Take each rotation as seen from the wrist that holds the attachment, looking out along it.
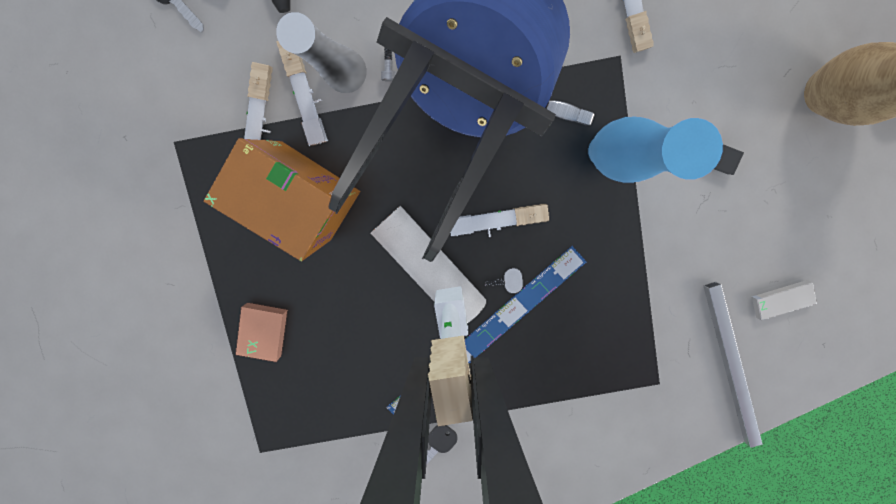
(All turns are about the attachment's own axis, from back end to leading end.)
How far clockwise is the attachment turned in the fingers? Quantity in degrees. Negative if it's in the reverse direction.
-9
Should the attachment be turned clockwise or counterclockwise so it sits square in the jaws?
clockwise
